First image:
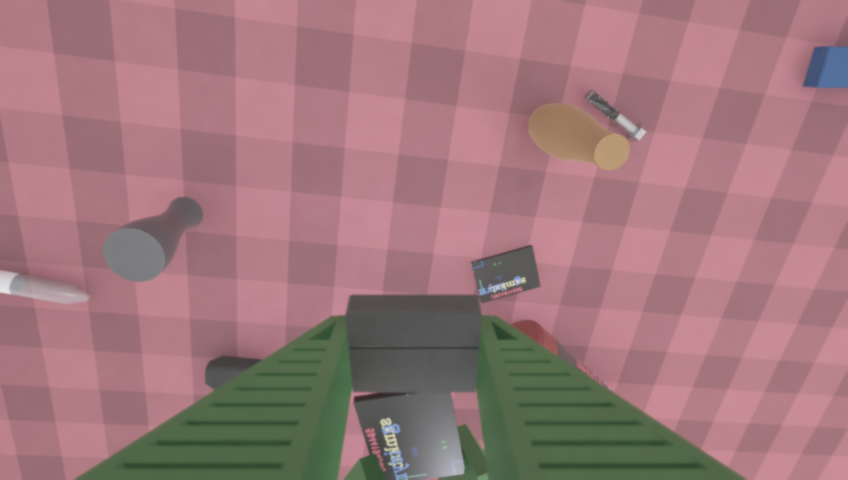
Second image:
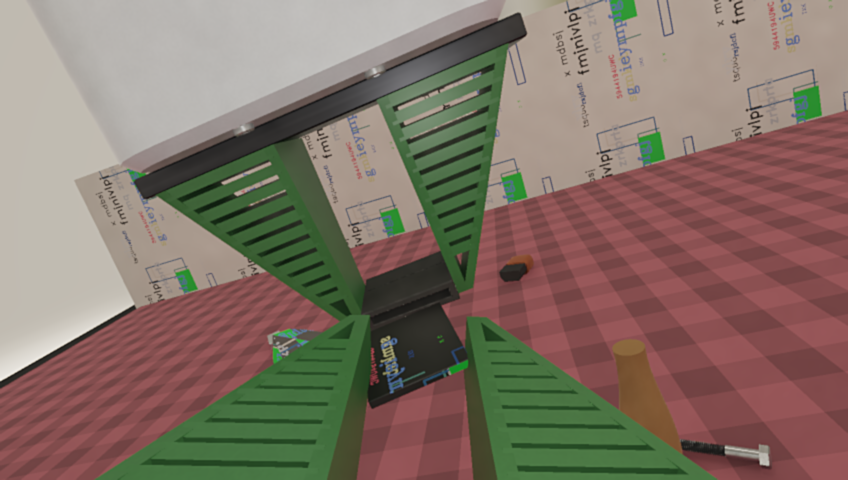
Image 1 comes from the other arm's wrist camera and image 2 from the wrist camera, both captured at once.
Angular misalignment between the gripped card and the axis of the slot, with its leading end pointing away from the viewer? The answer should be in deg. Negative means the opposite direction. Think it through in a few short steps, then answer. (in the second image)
If it were straight, the gripped card would be seen about 31° from end-on
It's seen about 26° from end-on
Its tail end leans 31 - 26 = 5° toward the viewer, so its leading end points away from the viewer
Final answer: 5
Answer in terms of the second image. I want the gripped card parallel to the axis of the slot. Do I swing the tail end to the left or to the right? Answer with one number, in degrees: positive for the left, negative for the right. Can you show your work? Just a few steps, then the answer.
Leading end at [401, 321]
30 mm back along its center line: [419, 378]
If it were straight, that would be at [401, 391]
The difference has a component of 18.3 px to the right
At about 4.5 px/mm, that's 18.3 / 4.5 = 4.1 mm
Its tail end leans asin(4.1 / 30) = 8° that way, so its leading end points to the left
Final answer: 8
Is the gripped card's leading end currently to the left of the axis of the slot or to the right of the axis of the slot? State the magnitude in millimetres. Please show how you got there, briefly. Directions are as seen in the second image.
Leading end at [401, 321], slot at [410, 307]
Gap along the axis ≈ 4.2 mm
Pushed straight in, it lands at [401, 314]
Its miss has a component of 9.0 px to the left
Scale that way ≈ 3.45 px/mm
Offset = 9.0 / 3.45 = 2.6 mm
Final answer: 2.6 mm left
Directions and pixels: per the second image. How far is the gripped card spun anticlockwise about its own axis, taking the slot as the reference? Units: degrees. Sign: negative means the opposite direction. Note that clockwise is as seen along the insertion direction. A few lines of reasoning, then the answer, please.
Across its leading end, its midline runs from [362, 338] to [440, 304]
Matched to the slot, that would run from [362, 339] to [440, 303]
So it's rolled about 2° clockwise
Final answer: -2
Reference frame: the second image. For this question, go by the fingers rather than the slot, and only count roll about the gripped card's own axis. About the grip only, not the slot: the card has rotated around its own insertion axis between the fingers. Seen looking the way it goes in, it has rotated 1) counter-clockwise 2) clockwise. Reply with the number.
1
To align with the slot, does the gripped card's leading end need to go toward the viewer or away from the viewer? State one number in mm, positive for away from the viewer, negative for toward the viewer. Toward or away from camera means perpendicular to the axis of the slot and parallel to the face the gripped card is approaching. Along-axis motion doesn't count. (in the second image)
-2.2
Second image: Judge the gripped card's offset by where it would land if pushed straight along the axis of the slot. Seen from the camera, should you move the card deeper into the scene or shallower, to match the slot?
Shallower
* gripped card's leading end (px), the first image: [401, 391]
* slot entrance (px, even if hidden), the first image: [414, 382]
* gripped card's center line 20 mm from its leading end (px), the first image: [414, 447]
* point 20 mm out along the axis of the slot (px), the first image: [414, 438]
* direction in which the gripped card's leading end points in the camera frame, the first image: [-0.16, -0.88, -0.45]
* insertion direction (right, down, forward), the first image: [0.00, -0.87, -0.49]
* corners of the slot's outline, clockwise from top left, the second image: [369, 318], [448, 288], [451, 296], [373, 325]
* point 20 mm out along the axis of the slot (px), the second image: [411, 346]
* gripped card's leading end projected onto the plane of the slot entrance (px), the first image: [400, 379]
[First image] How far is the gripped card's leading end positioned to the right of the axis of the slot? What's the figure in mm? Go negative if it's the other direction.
-3.2
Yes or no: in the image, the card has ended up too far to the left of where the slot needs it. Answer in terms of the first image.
Yes
